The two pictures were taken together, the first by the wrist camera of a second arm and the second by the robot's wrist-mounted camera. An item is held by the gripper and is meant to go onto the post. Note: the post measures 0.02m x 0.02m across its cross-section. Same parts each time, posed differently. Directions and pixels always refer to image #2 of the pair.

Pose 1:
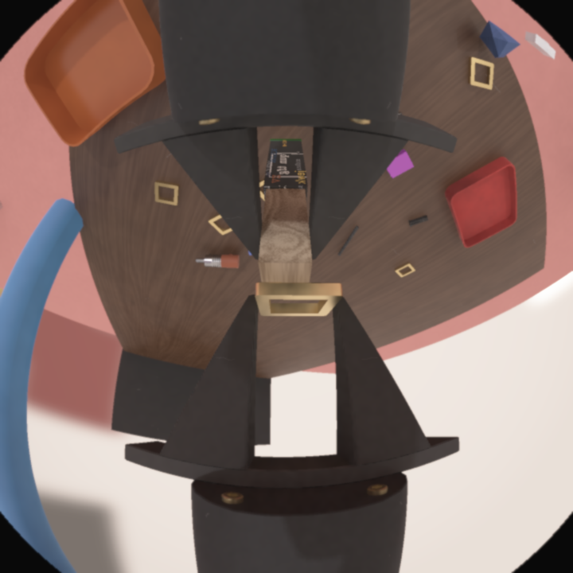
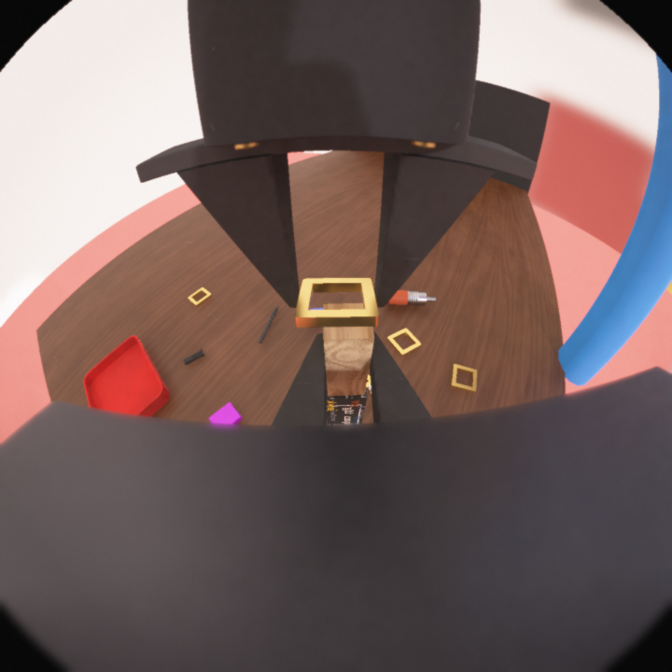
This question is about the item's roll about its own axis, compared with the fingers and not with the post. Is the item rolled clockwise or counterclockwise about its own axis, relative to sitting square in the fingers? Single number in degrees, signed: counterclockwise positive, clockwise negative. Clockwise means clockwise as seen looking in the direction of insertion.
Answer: -0.1
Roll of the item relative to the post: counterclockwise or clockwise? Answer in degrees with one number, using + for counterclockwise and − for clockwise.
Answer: -2.2
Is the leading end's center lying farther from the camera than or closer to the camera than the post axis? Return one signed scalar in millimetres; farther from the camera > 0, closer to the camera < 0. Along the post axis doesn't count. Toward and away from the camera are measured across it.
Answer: 0.9
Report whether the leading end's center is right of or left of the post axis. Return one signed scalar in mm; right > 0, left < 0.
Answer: -4.4

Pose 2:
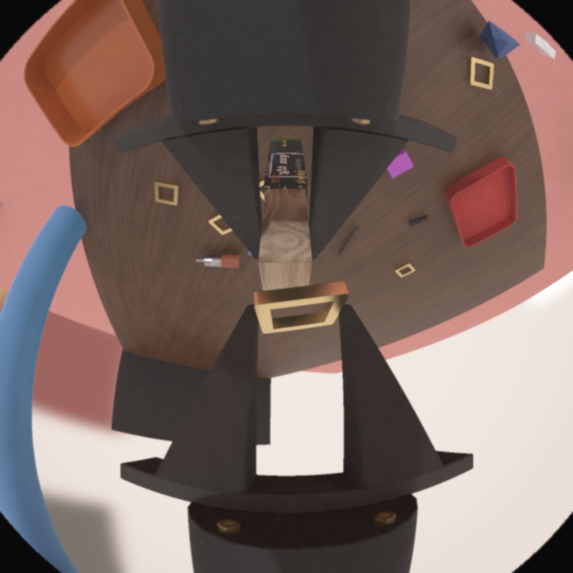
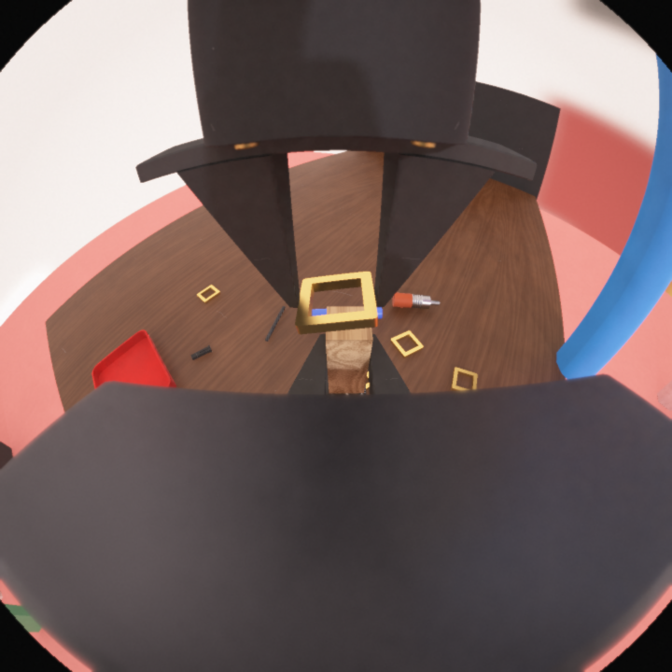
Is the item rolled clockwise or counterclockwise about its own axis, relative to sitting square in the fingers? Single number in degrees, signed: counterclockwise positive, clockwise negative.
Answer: -0.3
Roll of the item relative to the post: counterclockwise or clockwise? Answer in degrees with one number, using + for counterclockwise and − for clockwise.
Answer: 0.0
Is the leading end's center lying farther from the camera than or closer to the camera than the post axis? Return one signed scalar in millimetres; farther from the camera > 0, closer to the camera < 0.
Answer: -3.6
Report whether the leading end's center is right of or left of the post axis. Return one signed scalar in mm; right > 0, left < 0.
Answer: -4.8

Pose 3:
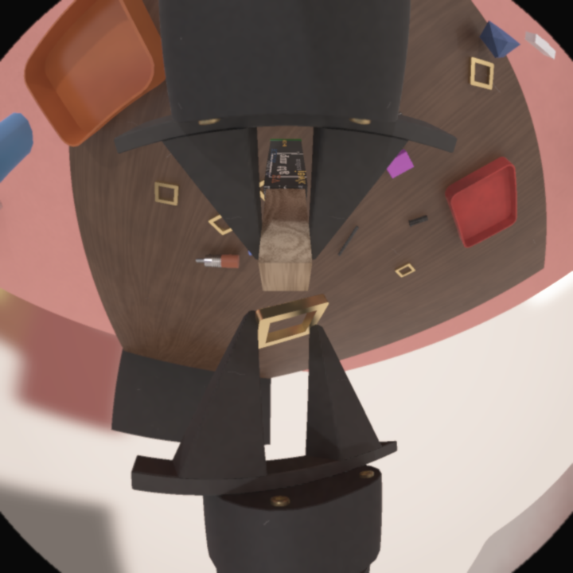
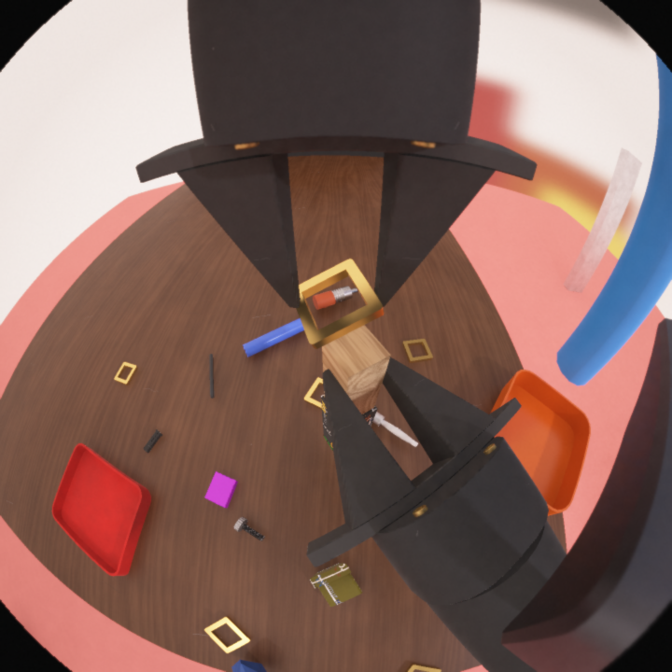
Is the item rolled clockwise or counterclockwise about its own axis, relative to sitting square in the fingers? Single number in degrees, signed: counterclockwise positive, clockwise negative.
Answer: 22.2
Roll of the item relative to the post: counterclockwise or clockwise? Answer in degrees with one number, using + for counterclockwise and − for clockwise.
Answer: -10.6
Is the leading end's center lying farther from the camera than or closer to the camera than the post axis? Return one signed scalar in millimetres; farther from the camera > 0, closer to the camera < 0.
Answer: 12.5
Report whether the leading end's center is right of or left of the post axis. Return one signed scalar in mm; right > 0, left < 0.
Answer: -9.1

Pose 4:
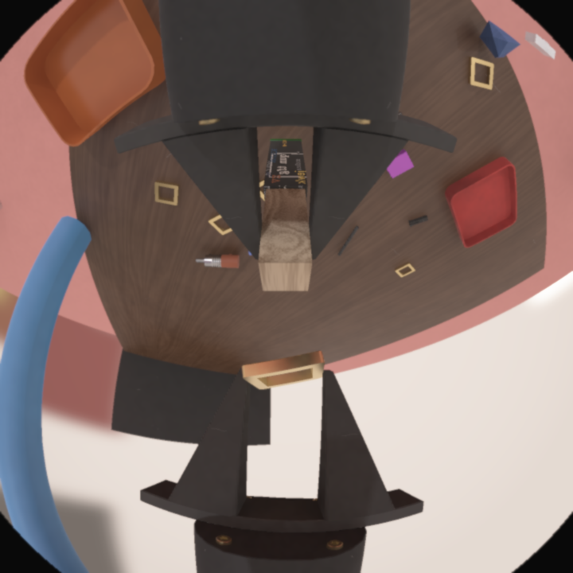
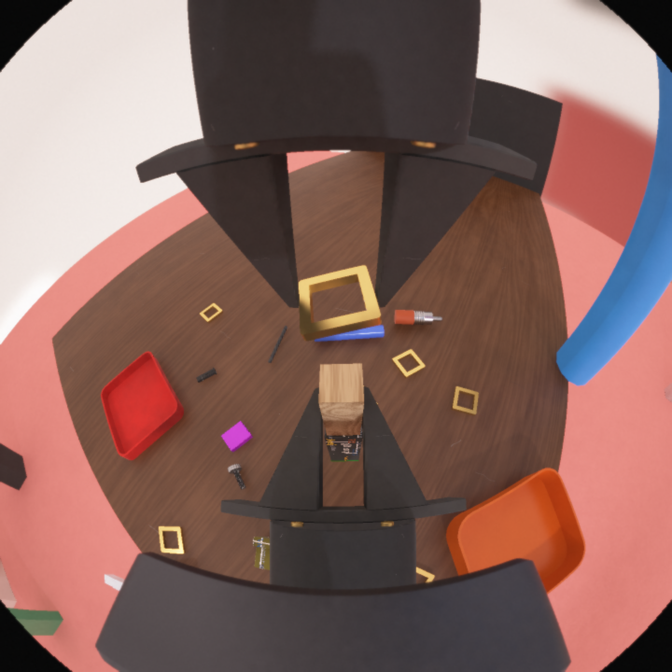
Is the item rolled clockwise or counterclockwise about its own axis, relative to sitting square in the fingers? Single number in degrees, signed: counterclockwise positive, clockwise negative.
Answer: 6.6
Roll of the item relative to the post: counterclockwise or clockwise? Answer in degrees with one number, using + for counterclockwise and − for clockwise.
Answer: 6.2
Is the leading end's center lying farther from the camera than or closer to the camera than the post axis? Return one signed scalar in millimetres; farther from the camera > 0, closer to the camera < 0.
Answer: 16.9

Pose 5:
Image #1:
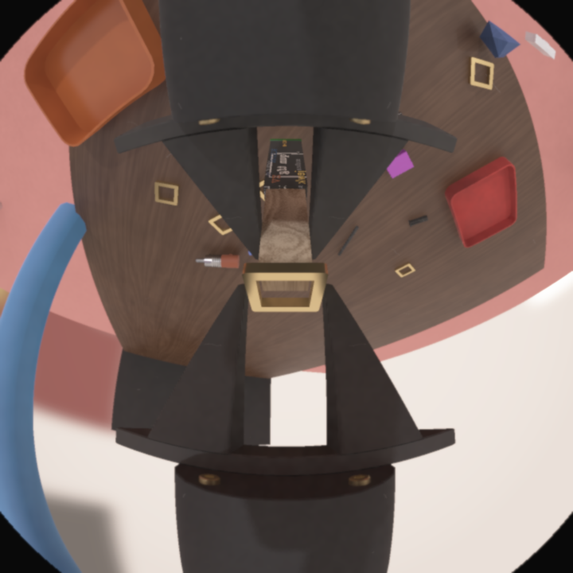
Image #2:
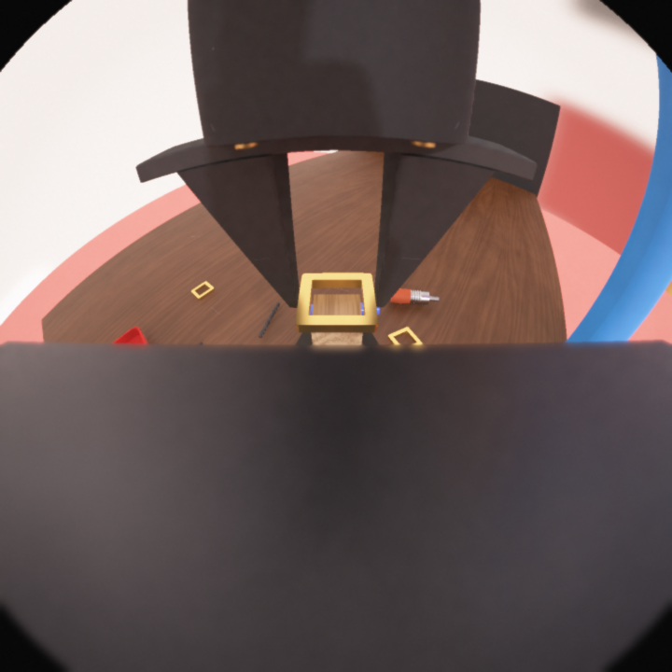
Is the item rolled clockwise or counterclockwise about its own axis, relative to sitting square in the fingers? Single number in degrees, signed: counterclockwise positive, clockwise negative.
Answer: 0.0
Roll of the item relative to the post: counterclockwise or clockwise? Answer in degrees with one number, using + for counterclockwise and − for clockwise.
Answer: 0.0
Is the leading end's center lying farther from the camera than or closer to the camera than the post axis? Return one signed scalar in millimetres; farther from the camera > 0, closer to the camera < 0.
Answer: 0.0
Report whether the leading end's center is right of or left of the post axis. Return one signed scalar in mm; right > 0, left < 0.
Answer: 0.0
